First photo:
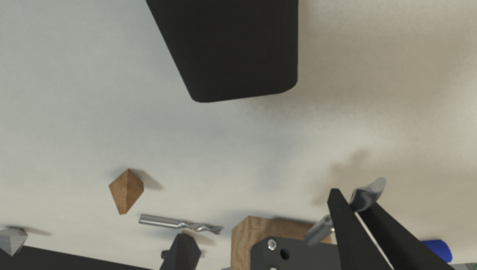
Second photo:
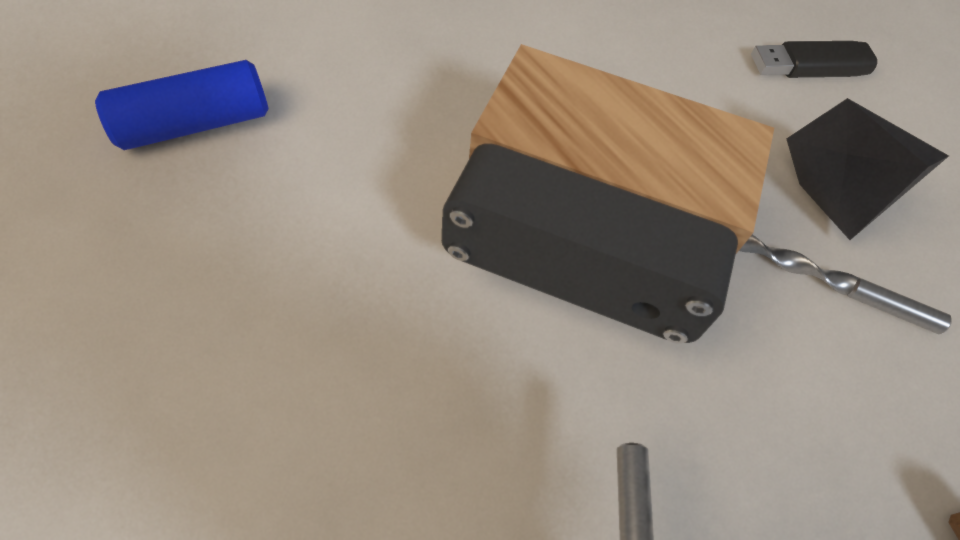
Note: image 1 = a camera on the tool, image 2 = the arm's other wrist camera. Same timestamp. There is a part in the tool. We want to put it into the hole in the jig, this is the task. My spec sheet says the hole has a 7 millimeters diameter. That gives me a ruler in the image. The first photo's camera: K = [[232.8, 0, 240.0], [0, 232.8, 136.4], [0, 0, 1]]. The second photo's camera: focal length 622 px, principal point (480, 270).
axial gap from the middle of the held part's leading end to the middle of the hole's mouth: 34.2 mm

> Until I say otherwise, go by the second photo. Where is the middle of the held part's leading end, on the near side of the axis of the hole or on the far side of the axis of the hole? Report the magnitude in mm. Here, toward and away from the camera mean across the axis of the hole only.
far side, 1.0 mm

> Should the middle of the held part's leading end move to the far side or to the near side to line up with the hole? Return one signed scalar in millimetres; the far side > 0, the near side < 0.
-1.0
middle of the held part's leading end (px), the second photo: (632, 446)
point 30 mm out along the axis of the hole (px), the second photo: (613, 419)

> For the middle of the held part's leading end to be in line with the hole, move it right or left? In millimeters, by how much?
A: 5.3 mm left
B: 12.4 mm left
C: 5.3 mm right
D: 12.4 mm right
A

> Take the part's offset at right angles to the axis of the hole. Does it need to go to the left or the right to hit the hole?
left
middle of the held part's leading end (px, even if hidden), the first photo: (310, 239)

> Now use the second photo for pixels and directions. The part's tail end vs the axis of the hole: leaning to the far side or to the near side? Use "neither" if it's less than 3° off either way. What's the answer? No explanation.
neither

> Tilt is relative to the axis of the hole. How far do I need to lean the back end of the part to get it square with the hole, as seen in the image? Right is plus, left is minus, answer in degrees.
-16.9°

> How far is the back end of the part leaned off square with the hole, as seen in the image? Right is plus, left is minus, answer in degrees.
16.9°
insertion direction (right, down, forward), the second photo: [0.37, -0.78, 0.50]
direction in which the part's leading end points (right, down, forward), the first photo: [-0.08, 0.60, 0.80]
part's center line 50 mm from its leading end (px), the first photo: (356, 202)
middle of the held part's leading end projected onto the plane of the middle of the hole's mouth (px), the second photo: (666, 318)
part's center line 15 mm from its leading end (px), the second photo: (635, 518)
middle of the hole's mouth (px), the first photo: (285, 254)
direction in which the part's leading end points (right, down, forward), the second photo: [0.08, -0.84, 0.53]
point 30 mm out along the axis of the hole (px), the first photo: (313, 242)
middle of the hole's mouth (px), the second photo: (645, 310)
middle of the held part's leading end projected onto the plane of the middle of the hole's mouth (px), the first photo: (277, 253)

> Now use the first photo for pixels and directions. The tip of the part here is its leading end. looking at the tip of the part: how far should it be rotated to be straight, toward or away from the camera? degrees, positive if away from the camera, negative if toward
-16.2°

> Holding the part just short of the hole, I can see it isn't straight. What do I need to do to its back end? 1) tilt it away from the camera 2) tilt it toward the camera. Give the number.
1
